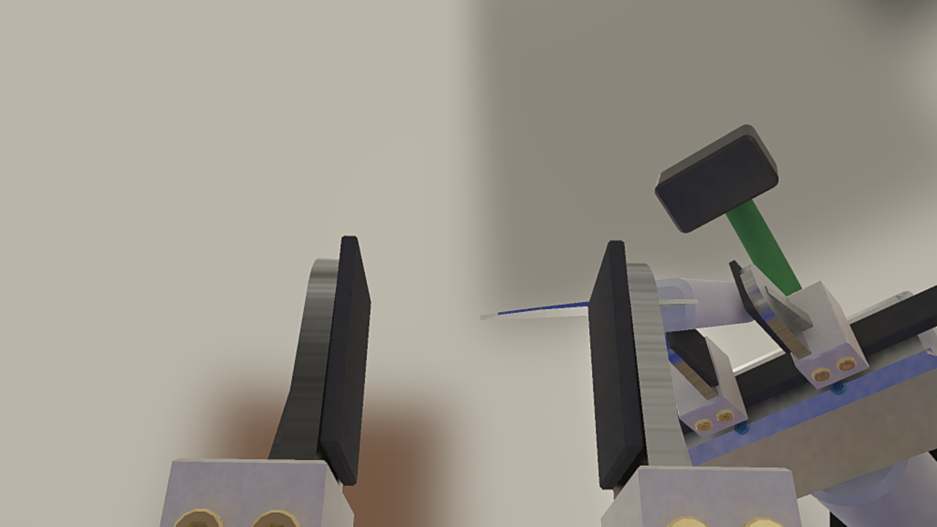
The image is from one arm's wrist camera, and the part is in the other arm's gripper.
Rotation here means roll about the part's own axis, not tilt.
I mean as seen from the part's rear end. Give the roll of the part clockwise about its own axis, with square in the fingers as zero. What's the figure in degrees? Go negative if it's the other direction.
-20
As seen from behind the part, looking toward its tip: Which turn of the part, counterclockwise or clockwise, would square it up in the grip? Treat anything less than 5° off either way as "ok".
Clockwise
